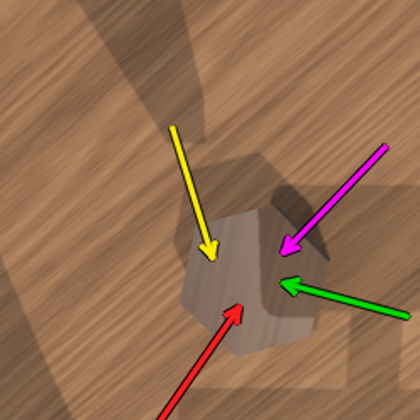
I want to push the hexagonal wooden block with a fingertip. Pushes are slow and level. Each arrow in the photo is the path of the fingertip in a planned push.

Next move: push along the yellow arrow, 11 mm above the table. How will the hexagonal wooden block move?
It slides, and turns counterclockwise by about 20° (seen from above).
